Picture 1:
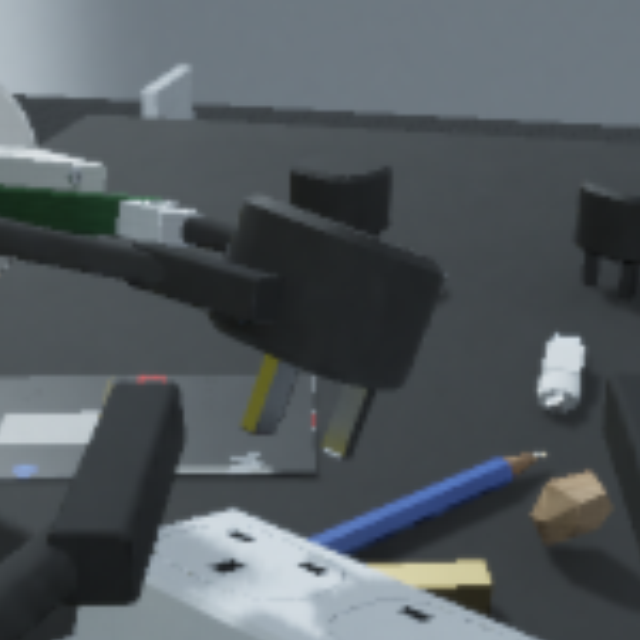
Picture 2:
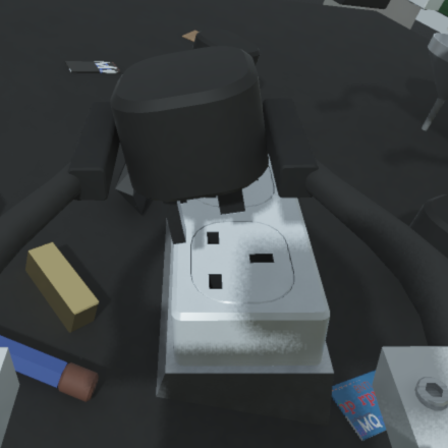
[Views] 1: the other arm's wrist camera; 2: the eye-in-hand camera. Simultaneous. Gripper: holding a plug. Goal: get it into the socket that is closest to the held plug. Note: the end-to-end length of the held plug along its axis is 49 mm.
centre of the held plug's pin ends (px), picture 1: (276, 434)
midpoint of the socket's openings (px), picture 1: (249, 560)
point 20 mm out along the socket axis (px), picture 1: (264, 476)
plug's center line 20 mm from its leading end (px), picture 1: (305, 352)
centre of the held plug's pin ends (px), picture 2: (209, 214)
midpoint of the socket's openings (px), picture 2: (240, 258)
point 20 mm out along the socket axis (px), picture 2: (242, 215)
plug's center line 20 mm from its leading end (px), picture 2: (199, 160)
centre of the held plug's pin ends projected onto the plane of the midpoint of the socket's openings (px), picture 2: (209, 272)
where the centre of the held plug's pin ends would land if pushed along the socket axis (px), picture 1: (258, 540)

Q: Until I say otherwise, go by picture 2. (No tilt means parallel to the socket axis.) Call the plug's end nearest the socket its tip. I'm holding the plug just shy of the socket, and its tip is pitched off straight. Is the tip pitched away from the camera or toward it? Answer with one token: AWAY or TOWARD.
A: TOWARD

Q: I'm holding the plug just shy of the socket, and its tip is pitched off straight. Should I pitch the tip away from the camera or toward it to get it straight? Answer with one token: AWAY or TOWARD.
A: AWAY

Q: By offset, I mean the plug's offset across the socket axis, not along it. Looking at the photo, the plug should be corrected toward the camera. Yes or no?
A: No

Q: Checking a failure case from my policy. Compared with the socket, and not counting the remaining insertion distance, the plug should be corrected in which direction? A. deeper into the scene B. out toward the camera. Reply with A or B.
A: A

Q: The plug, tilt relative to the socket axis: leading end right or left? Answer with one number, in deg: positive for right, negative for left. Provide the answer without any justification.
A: +9

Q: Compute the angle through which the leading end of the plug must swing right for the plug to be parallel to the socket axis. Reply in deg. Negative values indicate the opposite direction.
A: -9

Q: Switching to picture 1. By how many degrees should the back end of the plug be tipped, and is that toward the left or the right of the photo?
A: 10°, toward the left.
